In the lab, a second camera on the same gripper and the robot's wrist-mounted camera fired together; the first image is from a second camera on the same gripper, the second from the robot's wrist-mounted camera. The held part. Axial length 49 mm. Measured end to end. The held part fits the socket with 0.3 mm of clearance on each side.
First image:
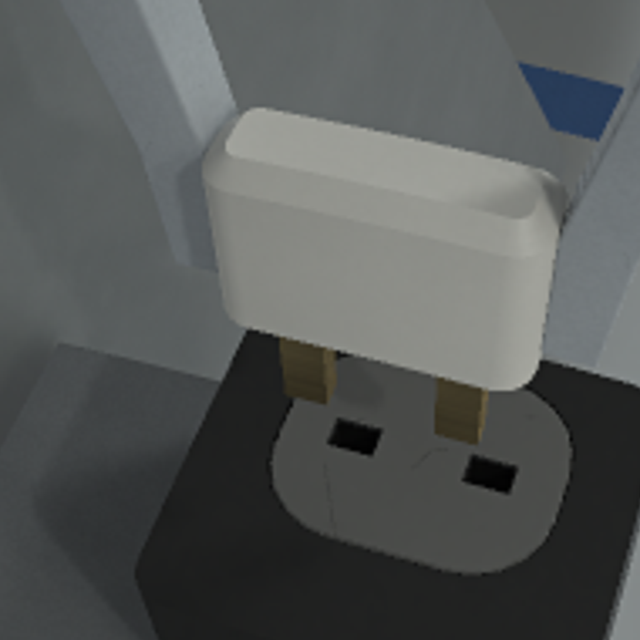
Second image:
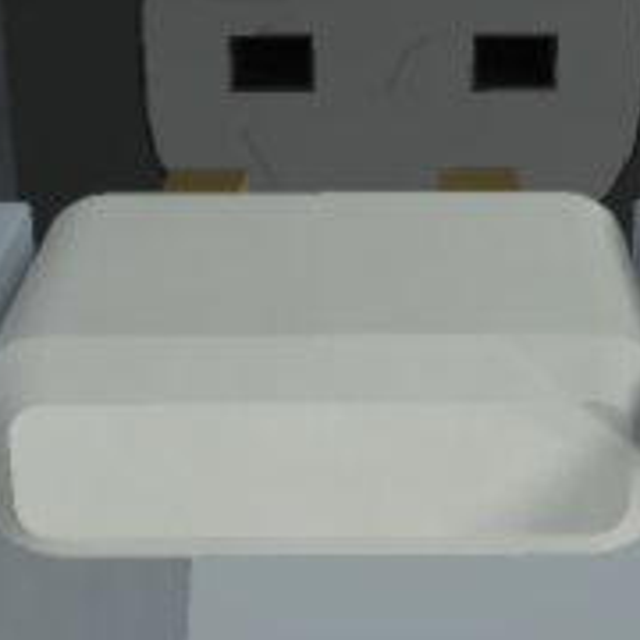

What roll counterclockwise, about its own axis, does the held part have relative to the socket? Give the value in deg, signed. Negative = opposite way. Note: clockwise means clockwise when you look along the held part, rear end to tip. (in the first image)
0
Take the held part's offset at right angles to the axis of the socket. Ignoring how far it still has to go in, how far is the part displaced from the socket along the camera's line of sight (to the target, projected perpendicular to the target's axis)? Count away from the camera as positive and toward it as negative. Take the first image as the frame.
-4.3 mm
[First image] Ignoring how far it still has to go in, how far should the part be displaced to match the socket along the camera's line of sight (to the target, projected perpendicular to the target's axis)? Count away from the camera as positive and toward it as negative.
+4.3 mm
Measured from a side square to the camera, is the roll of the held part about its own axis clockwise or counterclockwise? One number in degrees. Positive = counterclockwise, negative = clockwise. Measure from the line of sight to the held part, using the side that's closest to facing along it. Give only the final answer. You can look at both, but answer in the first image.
-19
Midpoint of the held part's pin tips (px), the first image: (384, 410)
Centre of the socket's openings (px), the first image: (421, 455)
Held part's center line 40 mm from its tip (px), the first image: (383, 215)
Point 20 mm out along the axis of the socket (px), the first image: (424, 379)
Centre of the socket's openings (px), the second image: (393, 63)
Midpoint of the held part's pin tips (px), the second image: (343, 189)
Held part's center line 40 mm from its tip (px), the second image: (327, 400)
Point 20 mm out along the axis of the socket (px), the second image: (392, 128)
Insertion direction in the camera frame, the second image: [0.00, -0.36, 0.93]
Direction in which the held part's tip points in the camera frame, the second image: [0.00, -0.36, 0.93]
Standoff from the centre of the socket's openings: 18.2 mm
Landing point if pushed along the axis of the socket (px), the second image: (348, 124)
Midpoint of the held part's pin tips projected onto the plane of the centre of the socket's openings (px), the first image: (385, 478)
